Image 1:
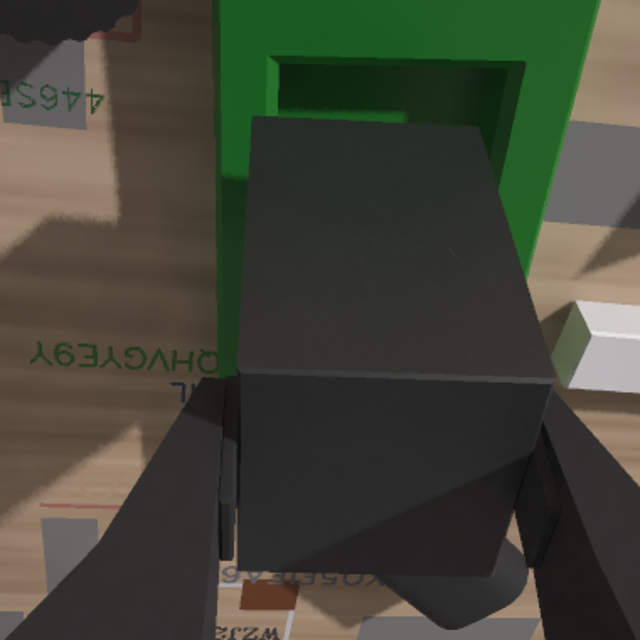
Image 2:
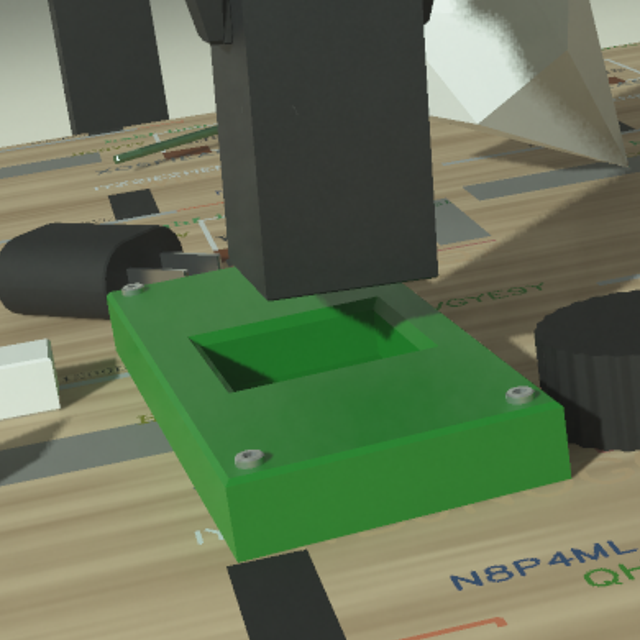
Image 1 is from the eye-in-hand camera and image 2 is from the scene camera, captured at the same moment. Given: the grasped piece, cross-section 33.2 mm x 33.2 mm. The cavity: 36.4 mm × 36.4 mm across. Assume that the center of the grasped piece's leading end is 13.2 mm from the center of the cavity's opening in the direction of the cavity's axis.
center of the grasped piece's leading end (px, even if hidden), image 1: [355, 221]
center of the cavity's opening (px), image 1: [383, 180]
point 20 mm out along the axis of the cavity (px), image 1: [402, 244]
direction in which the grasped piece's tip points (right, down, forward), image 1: [-0.01, -0.72, 0.69]
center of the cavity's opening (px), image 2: [308, 341]
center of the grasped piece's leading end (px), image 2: [330, 270]
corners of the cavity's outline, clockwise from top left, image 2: [198, 337], [371, 300], [425, 345], [237, 387]
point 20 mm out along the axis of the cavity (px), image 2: [293, 242]
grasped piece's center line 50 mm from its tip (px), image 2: [312, 12]
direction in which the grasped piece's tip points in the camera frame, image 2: [0.05, 0.97, 0.24]
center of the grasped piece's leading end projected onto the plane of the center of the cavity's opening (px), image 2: [340, 334]
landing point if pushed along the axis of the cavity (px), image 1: [345, 179]

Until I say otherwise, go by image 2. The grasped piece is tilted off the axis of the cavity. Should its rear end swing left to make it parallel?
yes

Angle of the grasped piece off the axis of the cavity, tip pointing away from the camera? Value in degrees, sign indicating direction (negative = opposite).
-0.7

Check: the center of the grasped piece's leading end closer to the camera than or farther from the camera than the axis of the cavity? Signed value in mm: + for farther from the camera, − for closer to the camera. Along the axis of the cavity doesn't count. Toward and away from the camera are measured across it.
1.4

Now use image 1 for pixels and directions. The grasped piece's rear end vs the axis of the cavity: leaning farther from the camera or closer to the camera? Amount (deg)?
closer, 1.5 deg

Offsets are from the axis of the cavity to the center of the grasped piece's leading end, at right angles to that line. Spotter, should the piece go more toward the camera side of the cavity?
No

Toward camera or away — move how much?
2.1 mm away from the camera.

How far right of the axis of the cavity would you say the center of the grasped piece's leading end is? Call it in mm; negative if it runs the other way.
-6.2

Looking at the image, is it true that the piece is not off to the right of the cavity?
Yes
